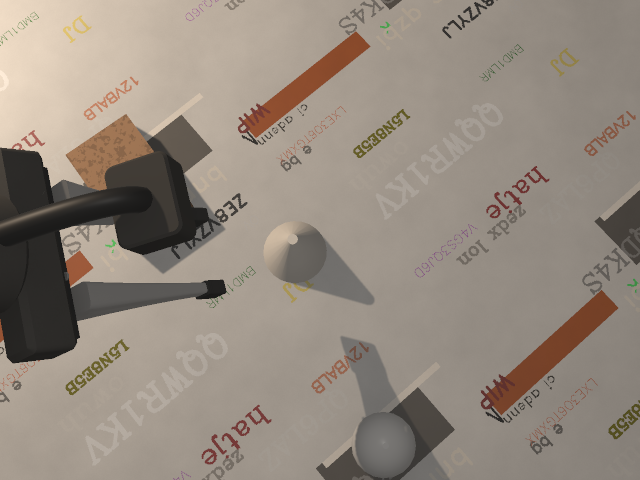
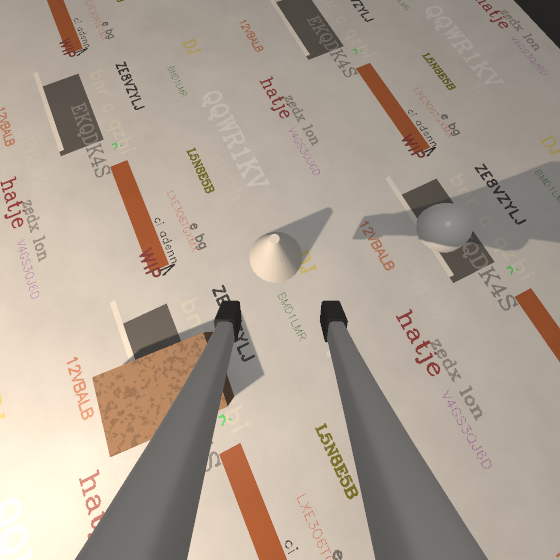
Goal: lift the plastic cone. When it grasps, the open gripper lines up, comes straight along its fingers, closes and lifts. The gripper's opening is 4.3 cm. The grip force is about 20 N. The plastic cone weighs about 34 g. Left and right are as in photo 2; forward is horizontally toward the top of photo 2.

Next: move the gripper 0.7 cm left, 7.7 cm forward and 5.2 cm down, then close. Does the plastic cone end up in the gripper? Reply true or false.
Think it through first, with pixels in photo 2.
Open fingertips: [245, 222] and [297, 222]
Their height above the table: 3.6 cm
Way in: clear.
The fingers overlap it by 1.7 cm from their tips.
They meet a corner or a slope.
That's too steep for friction to hold.
Answer: false

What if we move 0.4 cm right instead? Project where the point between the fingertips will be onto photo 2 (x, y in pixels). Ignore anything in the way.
[287, 311]
